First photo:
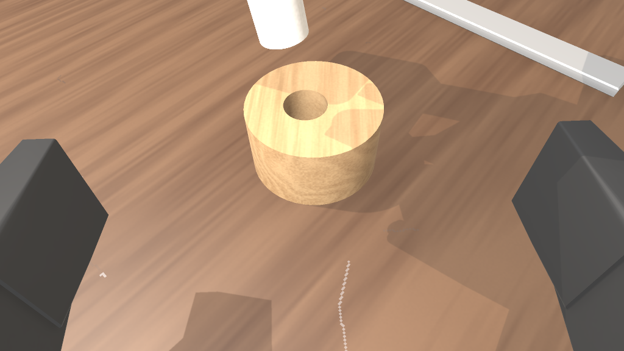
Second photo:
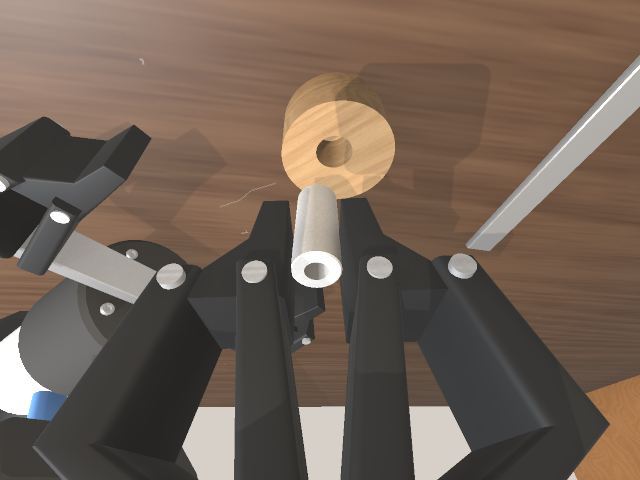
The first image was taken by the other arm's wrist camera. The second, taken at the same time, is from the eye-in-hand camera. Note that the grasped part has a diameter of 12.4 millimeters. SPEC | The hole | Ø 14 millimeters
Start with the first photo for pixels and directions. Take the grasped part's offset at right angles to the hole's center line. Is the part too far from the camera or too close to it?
Too close to the camera, by 5.7 mm.
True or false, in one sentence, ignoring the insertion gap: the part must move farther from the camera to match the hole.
True, it must move farther from the camera.
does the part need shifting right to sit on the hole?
yes
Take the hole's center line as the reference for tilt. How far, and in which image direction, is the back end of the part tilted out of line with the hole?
9° to the left
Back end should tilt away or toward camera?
toward
